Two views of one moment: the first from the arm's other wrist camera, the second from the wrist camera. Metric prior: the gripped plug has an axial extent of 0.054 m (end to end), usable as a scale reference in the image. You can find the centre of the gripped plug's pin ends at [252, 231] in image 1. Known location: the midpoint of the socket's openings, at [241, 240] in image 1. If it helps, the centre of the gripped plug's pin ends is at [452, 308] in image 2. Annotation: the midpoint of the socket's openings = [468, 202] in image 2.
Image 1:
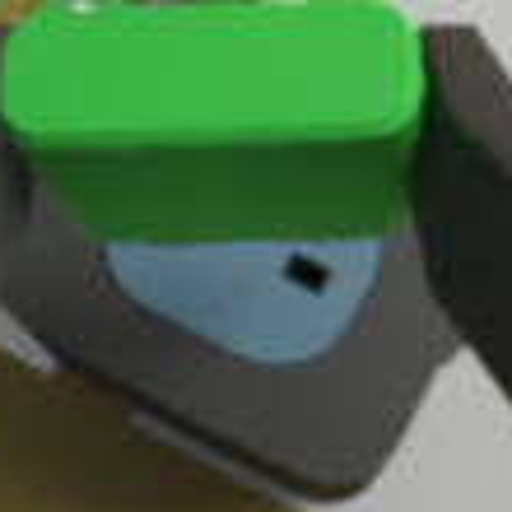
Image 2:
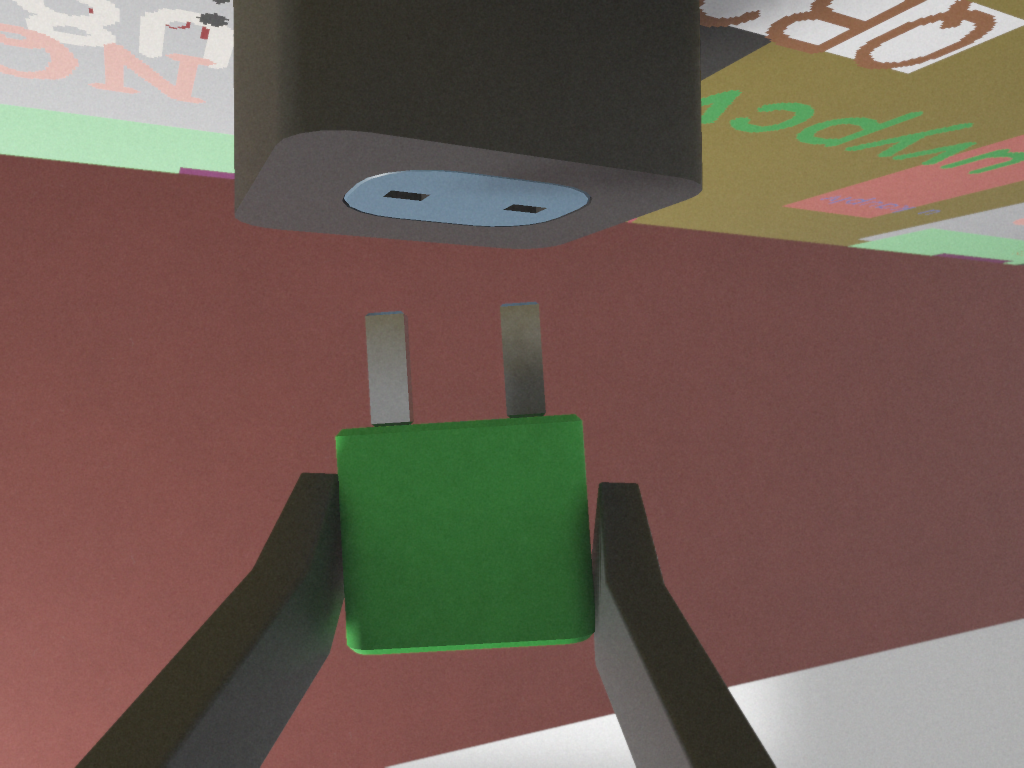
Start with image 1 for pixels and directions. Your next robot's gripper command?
Swing the gripped plug's rear end 3 degrees right, pivoting on its leading end. Turn it 29 degrees clockwise, as seen from its rear end. Shift the gripped plug 1.7 mm left and 4.8 mm farther from the camera. Then guide it straight in.
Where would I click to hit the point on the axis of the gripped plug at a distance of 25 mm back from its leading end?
[233, 170]
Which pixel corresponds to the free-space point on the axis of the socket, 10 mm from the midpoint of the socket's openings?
[238, 219]
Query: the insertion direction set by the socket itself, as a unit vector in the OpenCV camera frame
[0.04, 0.47, 0.88]
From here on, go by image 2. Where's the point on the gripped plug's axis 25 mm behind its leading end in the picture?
[462, 460]
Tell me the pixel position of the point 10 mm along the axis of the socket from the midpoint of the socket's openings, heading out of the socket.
[468, 260]
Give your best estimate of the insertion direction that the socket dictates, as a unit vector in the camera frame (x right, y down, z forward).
[-0.01, -1.00, 0.02]
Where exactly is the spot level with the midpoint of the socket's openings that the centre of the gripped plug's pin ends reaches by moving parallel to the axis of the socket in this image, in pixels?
[451, 196]
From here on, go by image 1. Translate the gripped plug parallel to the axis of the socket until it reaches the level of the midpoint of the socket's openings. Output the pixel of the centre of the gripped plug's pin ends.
[257, 269]
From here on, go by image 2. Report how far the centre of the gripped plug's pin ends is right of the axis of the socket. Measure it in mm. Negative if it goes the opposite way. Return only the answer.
-2.8
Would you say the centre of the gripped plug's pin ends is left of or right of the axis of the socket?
left
